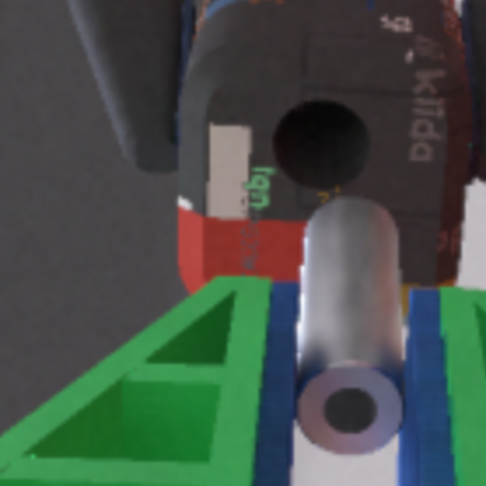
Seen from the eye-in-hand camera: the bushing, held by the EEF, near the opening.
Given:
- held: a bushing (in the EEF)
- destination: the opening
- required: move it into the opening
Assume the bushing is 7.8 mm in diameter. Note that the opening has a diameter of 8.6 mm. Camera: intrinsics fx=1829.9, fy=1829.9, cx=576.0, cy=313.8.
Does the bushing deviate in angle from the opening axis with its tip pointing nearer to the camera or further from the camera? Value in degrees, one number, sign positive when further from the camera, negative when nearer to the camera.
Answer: 0.0
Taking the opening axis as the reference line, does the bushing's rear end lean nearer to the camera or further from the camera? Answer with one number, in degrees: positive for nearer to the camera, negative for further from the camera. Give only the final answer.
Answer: 0.0
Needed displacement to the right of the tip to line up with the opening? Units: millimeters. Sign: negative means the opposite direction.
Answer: -3
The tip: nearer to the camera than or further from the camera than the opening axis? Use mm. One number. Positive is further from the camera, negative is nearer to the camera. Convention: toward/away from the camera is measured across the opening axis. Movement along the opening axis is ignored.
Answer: 4
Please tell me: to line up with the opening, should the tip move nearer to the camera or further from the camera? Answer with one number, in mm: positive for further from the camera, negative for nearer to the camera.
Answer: -4
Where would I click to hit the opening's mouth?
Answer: [321, 145]
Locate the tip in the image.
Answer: [351, 239]
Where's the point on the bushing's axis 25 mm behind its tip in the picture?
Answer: [350, 383]
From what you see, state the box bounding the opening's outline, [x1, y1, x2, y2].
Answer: [272, 99, 370, 189]
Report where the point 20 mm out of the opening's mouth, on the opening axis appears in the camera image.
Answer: [317, 239]
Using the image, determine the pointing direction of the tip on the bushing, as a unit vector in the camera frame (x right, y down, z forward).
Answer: [-0.11, -0.45, 0.88]
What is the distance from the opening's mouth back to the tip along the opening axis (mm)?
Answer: 12 mm
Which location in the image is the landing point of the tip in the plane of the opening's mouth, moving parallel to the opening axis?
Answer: [352, 185]
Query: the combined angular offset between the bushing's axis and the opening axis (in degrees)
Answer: 0.0 deg
